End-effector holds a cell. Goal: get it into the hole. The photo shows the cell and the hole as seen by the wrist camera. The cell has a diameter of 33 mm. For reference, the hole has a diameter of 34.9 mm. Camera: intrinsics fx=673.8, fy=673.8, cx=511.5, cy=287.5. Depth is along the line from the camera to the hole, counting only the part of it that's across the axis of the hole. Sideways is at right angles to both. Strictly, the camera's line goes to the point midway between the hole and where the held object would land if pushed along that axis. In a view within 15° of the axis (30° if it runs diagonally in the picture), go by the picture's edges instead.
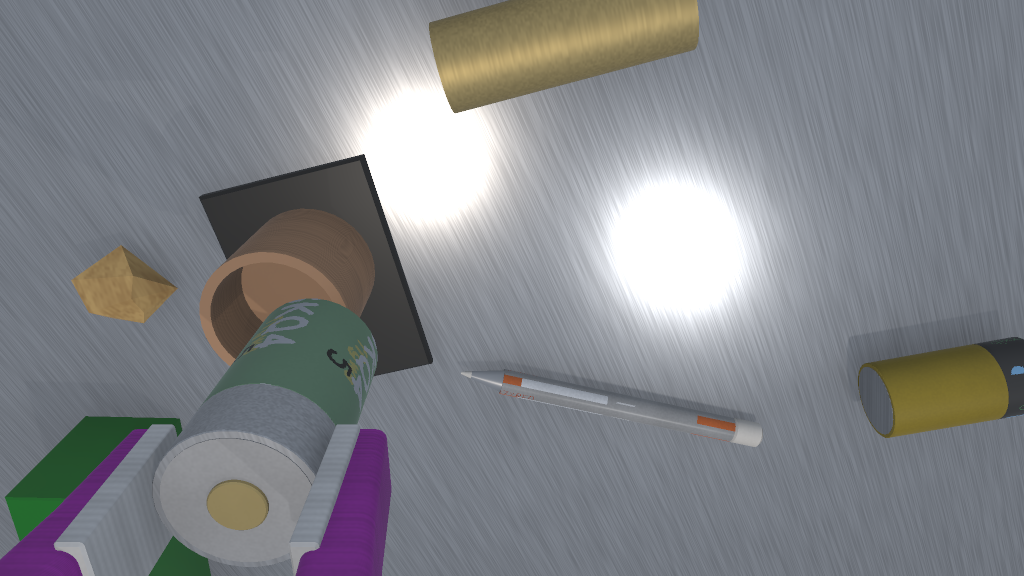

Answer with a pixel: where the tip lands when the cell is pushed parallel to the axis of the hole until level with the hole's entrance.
(320, 347)

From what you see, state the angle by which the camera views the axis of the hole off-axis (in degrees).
32°

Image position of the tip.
(317, 352)

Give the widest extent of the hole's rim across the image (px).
131 px

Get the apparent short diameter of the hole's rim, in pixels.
109 px

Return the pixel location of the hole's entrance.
(274, 321)

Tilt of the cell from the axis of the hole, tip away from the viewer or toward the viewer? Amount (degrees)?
away, 1°

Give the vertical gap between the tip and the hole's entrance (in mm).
3.1 mm
